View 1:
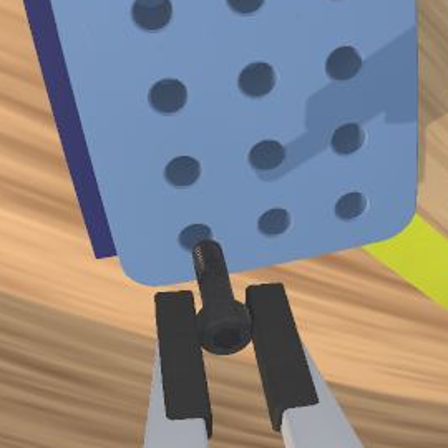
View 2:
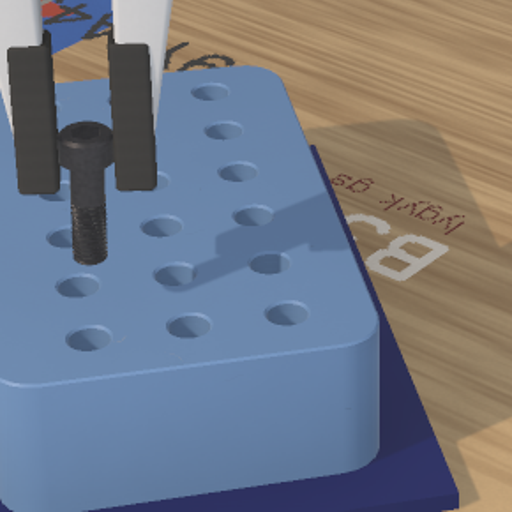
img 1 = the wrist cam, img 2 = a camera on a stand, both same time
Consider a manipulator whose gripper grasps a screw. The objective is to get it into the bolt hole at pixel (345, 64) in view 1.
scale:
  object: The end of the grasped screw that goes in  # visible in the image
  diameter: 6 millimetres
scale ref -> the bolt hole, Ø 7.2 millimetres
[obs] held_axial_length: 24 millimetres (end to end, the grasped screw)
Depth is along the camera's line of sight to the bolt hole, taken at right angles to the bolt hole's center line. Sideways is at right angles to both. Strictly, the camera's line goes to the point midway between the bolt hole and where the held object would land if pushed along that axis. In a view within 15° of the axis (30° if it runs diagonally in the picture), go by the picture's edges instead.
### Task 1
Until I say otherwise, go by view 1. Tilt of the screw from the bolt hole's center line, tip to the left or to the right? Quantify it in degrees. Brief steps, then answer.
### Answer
Tip at (206, 250)
20 mm back along its center line: (223, 321)
If it were straight, that would be at (220, 322)
The difference has a component of 3.0 px to the right
At about 5.78 px/mm, that's 3.0 / 5.78 = 0.5 mm
Its tail end leans asin(0.5 / 20) = 1° that way, so its tip points to the left
Answer: 1° left

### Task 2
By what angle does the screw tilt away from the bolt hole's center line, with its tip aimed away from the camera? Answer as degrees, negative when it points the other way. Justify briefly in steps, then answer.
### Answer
Tip at (206, 250)
20 mm back along its center line: (223, 321)
If it were straight, that would be at (220, 322)
The difference has a component of 0.2 px nearer to the camera
At about 4.13 px/mm, that's 0.2 / 4.13 = 0.0 mm
Its tail end leans asin(0.0 / 20) = 0° that way
Answer: 0

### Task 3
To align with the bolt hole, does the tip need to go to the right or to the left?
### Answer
right

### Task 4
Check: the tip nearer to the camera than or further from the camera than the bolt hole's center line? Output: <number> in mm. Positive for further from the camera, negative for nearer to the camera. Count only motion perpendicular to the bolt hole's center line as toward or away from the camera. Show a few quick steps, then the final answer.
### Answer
View 1: tip at (206, 250), bolt hole at (345, 64)
View 2: tip at (90, 257), bolt hole at (253, 215)
Let g be the gap along the axis, d the offset away from view 1's camera, and s the offset to the right in view 1
s ≈ -38.2 mm
In view 1 it looks 13.2 mm out along the axis: 0.5 g + 0.83 d + 0.25 s = 13.2
In view 2 it looks -6.2 mm out along the axis: 0.86 g - 0.47 d + 0.19 s = -6.2
Solving: g = 12.2 mm, d = 20.1 mm
Answer: 20.1
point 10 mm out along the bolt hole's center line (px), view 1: (361, 86)
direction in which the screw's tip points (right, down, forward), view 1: [-0.14, -0.42, 0.90]
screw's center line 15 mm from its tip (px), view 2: (87, 180)
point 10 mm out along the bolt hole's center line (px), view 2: (252, 169)
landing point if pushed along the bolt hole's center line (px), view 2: (94, 317)
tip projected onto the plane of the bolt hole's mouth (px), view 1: (199, 214)
